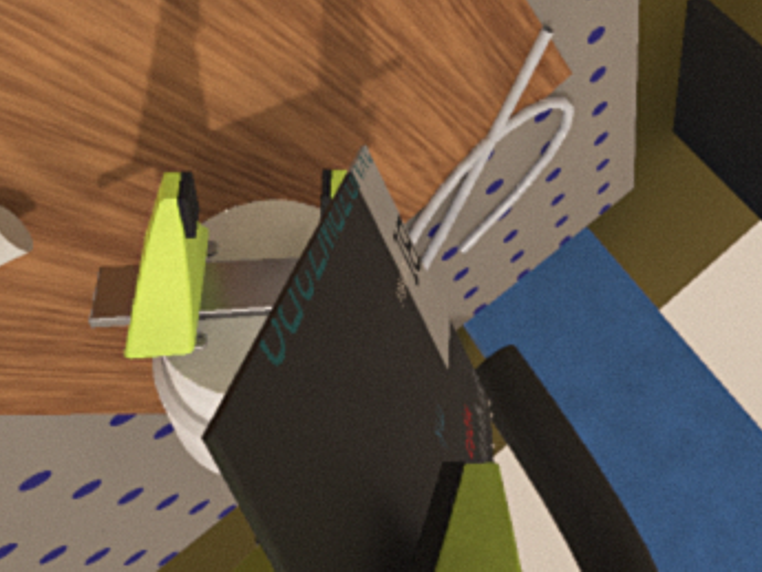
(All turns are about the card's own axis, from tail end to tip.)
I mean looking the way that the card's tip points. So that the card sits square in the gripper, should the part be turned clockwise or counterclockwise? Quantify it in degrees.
Clockwise, 21 deg
